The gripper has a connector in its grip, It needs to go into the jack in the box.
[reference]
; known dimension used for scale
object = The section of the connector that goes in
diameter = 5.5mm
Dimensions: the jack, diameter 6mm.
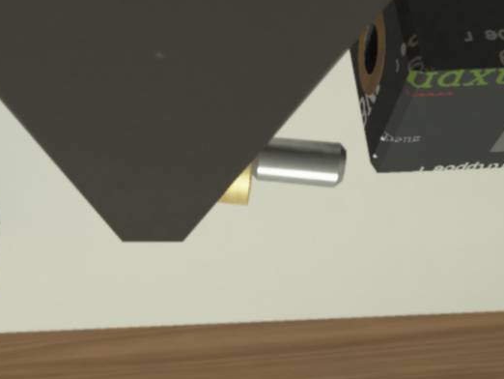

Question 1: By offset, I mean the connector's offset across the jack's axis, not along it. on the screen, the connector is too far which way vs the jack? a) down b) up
a

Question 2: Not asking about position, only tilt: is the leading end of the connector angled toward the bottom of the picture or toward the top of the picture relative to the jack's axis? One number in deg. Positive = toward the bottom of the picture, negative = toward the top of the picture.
7

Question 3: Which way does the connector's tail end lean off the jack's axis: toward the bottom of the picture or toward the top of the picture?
Up

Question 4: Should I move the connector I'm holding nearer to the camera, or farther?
I should move it farther.

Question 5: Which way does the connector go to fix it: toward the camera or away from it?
Away from the camera, 4.2 mm.

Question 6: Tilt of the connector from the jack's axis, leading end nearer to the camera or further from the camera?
Nearer

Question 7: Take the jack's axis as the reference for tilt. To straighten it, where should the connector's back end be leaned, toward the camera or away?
It should be leaned toward the camera.

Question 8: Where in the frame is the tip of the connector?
[343, 166]

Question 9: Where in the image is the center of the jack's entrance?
[371, 49]

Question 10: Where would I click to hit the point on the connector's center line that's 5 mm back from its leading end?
[302, 162]

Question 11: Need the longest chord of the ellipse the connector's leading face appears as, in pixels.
32

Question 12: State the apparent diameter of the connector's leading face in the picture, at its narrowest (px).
3

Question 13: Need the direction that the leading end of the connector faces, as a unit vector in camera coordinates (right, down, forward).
[0.98, 0.12, -0.16]

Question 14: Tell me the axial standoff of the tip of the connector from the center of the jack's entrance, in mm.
4.0

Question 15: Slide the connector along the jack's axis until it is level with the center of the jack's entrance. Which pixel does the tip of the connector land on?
[377, 164]

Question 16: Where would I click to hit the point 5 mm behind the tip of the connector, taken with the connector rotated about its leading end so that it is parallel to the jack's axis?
[302, 167]
